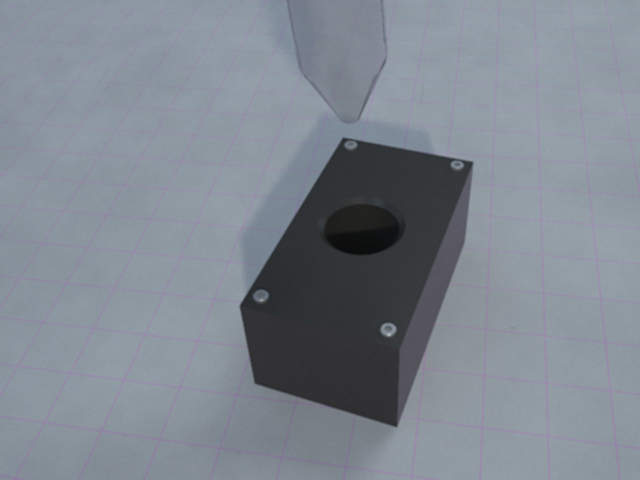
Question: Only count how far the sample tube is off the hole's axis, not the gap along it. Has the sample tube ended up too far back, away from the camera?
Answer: Yes

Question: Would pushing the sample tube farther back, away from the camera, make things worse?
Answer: Yes

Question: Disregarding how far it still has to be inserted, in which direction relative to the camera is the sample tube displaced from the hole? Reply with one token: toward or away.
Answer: away

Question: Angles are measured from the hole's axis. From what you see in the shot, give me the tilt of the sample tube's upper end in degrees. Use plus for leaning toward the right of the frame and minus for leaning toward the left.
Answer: -3.9°

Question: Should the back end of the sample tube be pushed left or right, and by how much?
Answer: Right, 3.9°

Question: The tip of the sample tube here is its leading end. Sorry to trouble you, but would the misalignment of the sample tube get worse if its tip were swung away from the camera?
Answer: Yes

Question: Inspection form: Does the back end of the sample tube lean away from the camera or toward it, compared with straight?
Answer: The back end leans 9.0° toward the camera.

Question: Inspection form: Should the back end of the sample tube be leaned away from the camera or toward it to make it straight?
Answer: The back end should be leaned 9.0° away from the camera.

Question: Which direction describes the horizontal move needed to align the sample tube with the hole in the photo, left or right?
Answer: Right

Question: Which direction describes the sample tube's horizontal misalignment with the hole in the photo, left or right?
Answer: Left
